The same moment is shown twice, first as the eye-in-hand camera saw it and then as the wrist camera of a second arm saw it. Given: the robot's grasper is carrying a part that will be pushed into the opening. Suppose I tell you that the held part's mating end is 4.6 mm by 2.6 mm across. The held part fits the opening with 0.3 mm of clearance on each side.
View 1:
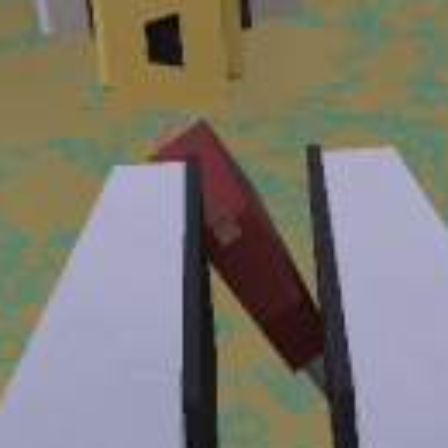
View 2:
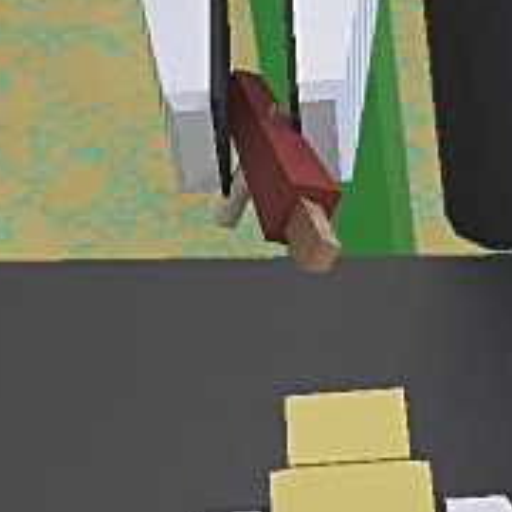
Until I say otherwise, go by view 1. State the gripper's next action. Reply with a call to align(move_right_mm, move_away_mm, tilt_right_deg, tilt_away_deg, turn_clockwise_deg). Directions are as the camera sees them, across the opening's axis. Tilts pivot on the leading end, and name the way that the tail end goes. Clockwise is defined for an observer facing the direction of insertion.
align(-1.2, 0.3, -15, -1, 29)
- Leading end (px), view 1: (174, 142)
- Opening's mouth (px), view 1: (163, 41)
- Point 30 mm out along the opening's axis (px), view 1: (158, 177)
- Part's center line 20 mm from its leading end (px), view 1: (247, 256)
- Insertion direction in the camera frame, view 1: [0.04, -0.22, 0.97]
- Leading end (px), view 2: (323, 257)
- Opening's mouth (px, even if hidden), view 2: (348, 438)
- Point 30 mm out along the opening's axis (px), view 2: (332, 215)
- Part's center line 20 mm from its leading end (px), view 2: (268, 144)
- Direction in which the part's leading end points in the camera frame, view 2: [0.26, 0.59, -0.77]
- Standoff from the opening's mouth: 23.7 mm
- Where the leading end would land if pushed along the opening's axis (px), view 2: (335, 437)
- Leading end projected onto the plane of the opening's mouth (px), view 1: (176, 38)
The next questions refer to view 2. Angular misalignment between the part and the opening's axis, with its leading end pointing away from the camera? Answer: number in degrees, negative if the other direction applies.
-3
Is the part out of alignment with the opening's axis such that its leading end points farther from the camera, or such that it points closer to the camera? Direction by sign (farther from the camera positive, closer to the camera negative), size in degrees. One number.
-3
